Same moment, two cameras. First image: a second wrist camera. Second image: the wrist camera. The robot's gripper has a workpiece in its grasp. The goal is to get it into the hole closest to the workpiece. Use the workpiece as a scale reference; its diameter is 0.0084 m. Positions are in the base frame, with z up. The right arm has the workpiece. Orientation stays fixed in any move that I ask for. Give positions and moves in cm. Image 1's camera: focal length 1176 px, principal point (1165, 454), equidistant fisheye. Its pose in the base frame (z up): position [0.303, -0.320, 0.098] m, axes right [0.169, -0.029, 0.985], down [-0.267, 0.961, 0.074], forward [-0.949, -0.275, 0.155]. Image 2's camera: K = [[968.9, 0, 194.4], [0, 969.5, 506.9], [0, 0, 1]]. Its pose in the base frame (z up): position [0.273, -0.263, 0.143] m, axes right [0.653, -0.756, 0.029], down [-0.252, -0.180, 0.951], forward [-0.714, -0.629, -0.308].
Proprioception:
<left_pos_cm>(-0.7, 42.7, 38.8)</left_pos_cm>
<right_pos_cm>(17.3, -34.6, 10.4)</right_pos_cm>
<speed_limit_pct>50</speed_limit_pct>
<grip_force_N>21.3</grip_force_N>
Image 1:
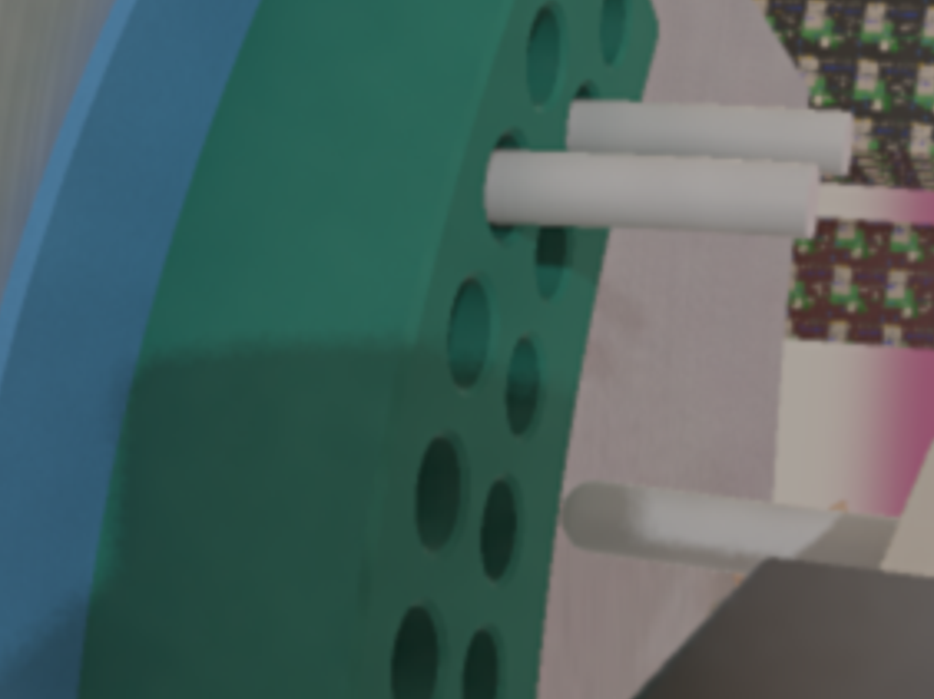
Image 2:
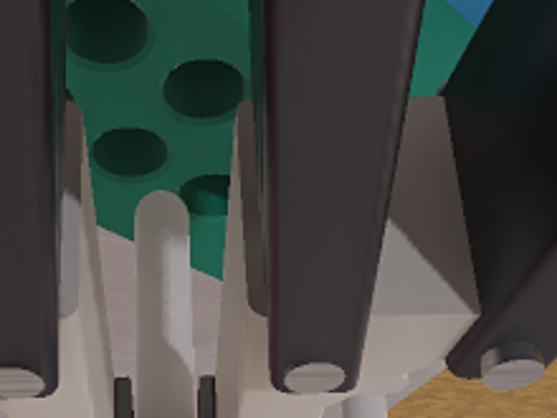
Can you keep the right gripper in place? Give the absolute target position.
(17.3, -34.6, 10.4)
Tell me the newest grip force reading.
21.3 N
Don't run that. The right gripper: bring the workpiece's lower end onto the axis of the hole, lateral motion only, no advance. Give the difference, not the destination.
(-0.5, 0.2, 0.0)
